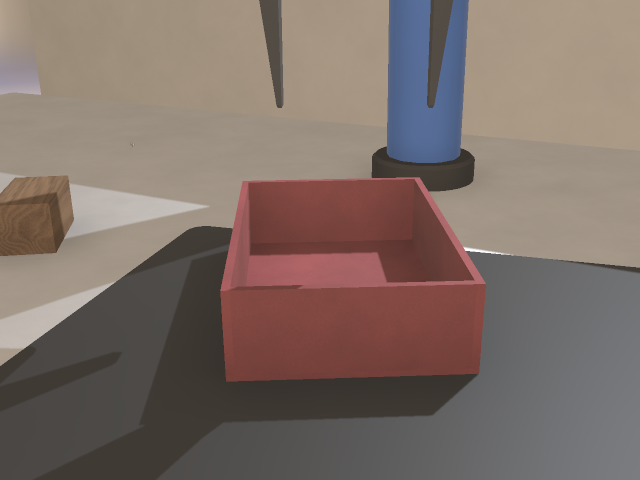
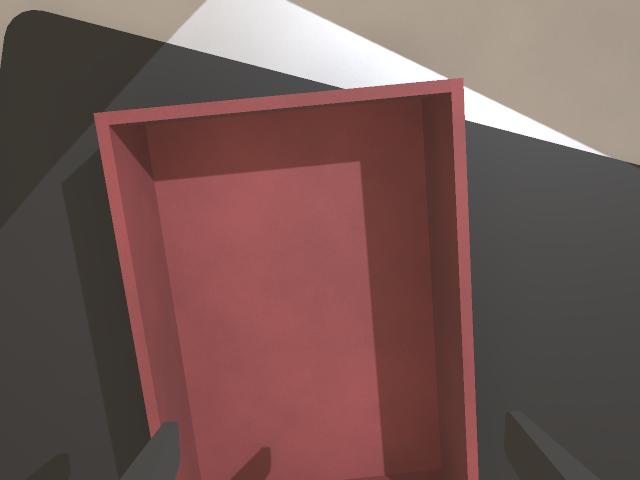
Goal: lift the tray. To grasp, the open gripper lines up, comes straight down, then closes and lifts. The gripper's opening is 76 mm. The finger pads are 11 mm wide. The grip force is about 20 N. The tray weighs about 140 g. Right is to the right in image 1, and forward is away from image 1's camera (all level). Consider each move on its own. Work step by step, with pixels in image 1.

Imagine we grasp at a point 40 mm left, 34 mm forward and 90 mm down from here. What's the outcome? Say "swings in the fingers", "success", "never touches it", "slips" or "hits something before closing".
Open fingertips: (224, 243) and (348, 244)
Their height above the table: 18 mm
Way in: clear.
The fingers overlap it by 28 mm from their tips.
Width at the pads: 3 mm
Once gripped, the pads press on it head-on.
Weight: about 140 g
Center of mass: (340, 272), 70 mm horizontally from the middle of where it's gripped
The pads can hold that.
Answer: success

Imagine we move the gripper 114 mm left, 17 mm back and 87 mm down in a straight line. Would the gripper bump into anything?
Path of the gripper's tip: (354, 106) to (146, 273)
Height above the table: 108 mm to 21 mm
After 126 mm, a finger hits the tray at (238, 234).
Answer: Yes

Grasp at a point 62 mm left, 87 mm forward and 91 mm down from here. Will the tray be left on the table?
Open fingertips: (200, 217) and (312, 218)
Their height above the table: 17 mm
Way in: a finger hits the tray at (315, 179).
Answer: Yes.
